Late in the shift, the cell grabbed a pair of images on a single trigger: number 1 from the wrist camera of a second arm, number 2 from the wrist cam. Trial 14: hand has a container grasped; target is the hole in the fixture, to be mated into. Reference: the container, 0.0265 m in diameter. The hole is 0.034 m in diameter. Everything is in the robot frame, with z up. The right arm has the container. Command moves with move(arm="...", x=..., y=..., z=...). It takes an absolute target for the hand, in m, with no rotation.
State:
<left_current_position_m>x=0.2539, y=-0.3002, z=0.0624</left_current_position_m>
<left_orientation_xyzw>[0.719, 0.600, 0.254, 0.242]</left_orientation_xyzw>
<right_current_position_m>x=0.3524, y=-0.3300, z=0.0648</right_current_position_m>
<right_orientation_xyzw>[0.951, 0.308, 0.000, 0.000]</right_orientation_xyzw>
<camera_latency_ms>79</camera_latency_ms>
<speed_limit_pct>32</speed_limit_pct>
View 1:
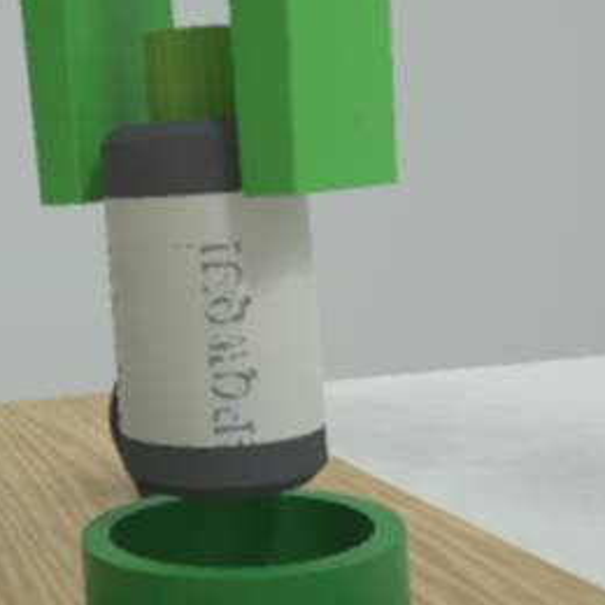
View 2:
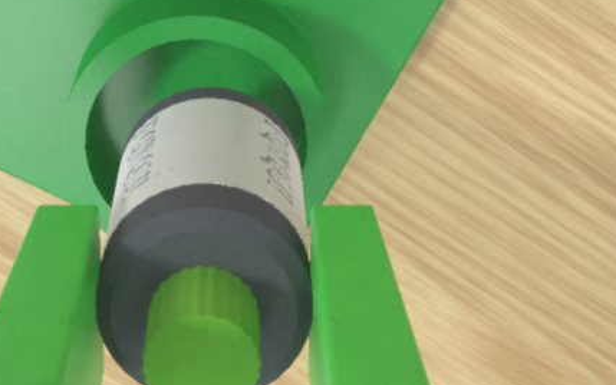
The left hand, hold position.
move(arm="left", x=0.2539, y=-0.3002, z=0.0624)
